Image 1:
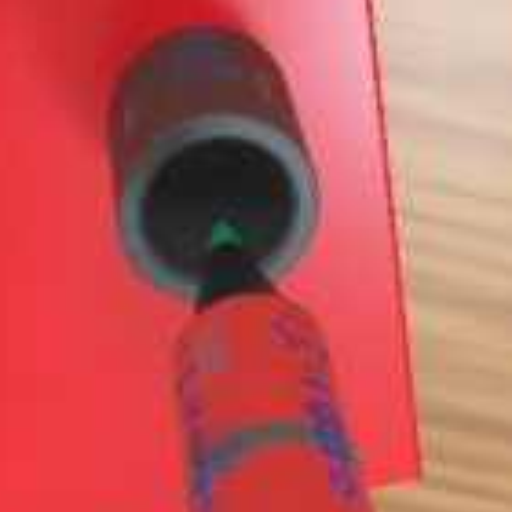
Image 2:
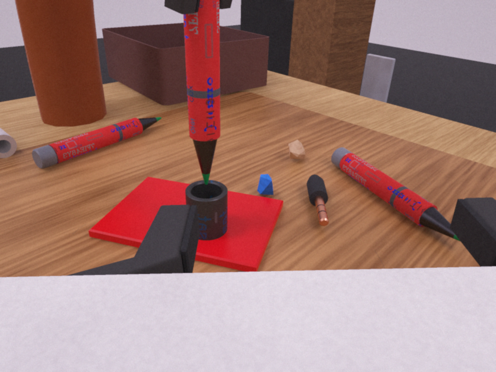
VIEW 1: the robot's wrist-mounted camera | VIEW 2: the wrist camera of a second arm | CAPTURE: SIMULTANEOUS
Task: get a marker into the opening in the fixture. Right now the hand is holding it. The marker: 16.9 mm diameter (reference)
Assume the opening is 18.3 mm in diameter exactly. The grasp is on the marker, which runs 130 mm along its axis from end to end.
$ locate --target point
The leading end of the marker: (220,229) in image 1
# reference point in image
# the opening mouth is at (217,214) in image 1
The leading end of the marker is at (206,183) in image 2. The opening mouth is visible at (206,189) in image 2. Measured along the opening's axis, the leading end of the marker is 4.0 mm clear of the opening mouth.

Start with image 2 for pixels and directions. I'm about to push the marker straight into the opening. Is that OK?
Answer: Yes. It's lined up and straight, so push it straight in.
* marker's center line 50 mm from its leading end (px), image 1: (270,471)
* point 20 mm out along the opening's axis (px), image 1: (234,295)
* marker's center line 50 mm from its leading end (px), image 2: (203,100)
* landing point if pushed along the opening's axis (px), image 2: (206,189)
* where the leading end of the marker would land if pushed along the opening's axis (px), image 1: (217,214)
